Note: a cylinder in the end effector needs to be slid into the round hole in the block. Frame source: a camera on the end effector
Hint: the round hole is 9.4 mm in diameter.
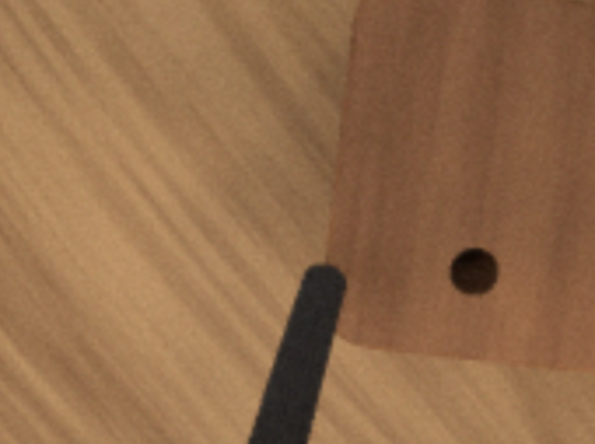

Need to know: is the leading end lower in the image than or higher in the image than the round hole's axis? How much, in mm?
Higher, 0.1 mm
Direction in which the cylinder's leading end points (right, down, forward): [0.08, -0.52, 0.85]
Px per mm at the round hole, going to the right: 5.3

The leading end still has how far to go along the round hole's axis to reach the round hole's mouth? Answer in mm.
Unclear from nearly end-on: probably 0 to 13 mm. A side view would settle it.
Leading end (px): (324,282)
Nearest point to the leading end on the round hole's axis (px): (478,283)
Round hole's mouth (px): (474,272)
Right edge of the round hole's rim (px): (498,272)
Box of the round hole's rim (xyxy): [449, 247, 498, 296]
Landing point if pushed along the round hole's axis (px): (329,271)

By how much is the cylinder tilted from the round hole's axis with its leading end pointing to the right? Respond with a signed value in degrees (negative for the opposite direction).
4.5

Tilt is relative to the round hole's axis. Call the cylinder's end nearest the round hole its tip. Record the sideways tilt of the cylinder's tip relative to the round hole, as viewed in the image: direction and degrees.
Right, 4.5°

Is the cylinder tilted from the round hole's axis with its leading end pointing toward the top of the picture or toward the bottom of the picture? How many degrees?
Up, 20.8°

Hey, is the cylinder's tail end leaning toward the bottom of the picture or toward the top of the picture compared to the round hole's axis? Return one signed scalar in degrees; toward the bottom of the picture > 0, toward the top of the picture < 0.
20.8

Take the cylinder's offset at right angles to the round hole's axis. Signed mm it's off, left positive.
27.3 mm
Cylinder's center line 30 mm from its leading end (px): (292,392)
